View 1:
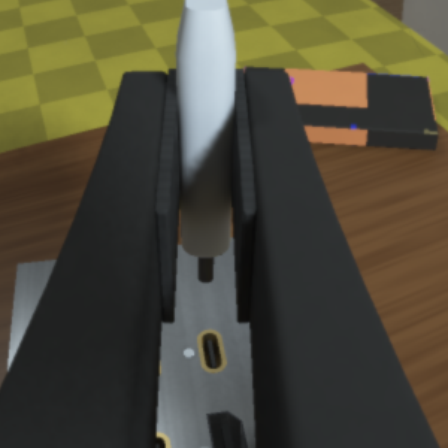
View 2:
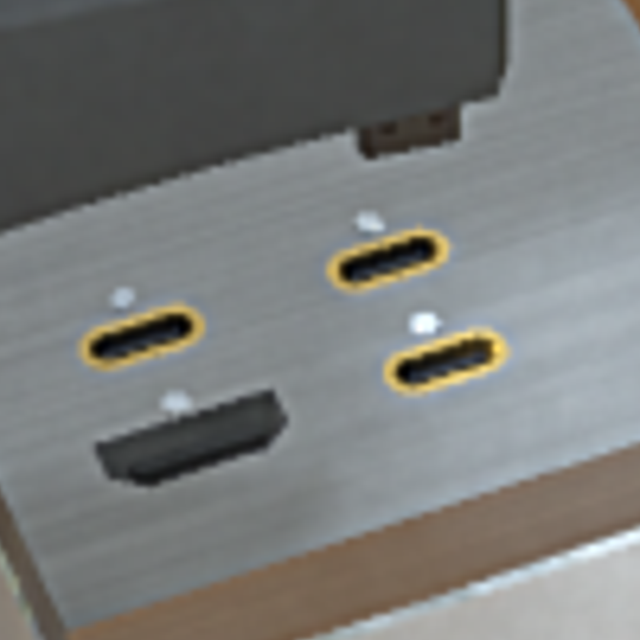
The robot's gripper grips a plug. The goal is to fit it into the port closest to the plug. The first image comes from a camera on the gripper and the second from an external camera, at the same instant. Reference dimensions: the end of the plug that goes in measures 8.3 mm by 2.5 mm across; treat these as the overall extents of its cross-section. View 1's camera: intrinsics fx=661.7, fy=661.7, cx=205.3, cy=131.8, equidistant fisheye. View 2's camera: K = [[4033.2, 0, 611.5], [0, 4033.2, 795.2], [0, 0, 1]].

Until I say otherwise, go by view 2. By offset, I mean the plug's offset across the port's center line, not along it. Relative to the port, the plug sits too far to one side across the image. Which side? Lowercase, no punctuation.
left
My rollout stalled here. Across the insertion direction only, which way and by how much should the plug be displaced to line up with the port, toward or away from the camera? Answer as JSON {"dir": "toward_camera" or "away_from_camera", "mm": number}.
{"dir": "away_from_camera", "mm": 1.0}
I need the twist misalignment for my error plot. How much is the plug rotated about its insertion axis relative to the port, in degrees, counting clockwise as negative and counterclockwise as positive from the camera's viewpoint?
-8°
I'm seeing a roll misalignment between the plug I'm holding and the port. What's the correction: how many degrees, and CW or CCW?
8° CCW
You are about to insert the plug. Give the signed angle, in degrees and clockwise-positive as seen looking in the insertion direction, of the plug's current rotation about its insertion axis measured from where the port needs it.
+8°
